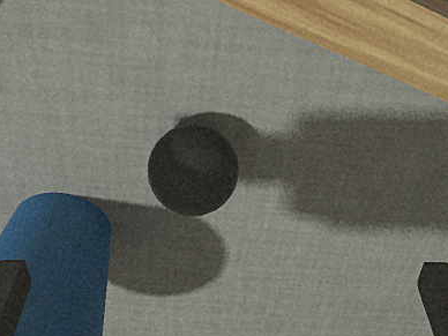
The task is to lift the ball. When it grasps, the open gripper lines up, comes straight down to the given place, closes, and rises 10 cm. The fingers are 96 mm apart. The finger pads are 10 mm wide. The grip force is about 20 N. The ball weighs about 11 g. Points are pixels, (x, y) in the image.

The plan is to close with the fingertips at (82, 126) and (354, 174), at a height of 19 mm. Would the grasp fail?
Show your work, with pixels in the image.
Way in: clear.
The fingers overlap it by 12 mm from their tips.
They meet a corner or a slope.
That's too steep for friction to hold.
Answer: Yes
